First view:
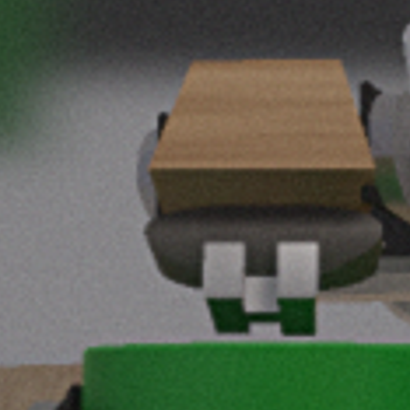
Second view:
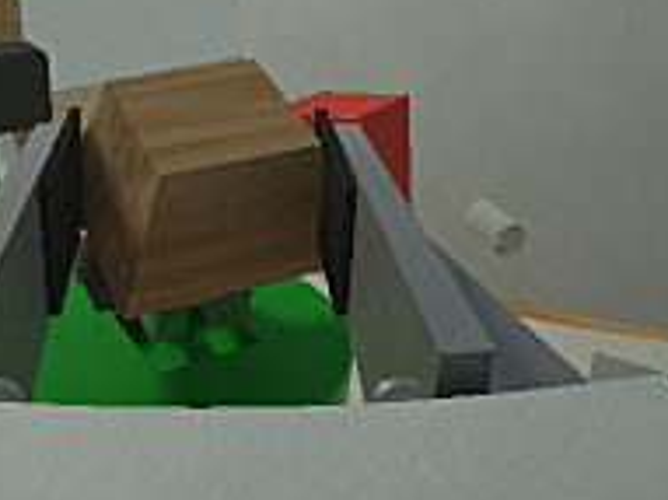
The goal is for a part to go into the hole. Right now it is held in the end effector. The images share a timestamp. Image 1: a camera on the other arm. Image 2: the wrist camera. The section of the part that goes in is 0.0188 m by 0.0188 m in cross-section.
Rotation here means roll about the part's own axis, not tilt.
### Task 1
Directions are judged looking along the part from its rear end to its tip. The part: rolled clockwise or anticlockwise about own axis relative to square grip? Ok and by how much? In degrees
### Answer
anticlockwise, 23°

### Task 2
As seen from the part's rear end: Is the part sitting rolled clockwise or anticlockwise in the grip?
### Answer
anticlockwise

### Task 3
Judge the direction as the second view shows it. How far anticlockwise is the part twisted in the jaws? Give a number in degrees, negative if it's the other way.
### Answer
23

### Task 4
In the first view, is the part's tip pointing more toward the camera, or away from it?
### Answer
toward
